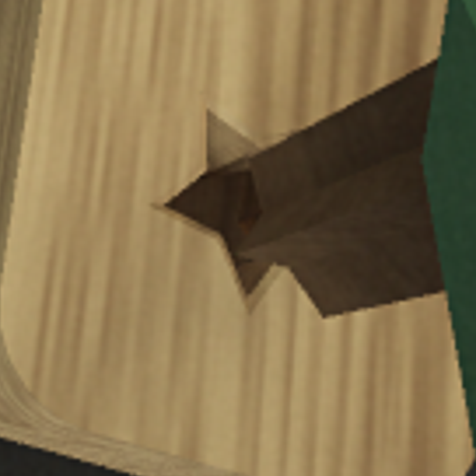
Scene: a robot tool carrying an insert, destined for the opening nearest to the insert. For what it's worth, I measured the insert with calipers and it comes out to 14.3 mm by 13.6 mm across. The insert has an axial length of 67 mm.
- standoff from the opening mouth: 7 mm
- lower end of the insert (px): [307, 228]

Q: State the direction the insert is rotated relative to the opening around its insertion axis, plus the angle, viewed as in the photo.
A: counterclockwise, 14°

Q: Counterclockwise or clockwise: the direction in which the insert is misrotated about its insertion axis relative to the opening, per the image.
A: counterclockwise
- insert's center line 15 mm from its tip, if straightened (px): [373, 204]
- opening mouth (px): [257, 198]
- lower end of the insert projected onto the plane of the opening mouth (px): [281, 237]

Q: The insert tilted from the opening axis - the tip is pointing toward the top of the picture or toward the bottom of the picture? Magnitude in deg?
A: 0 degrees
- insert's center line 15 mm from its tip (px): [372, 204]
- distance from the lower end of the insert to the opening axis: 4 mm
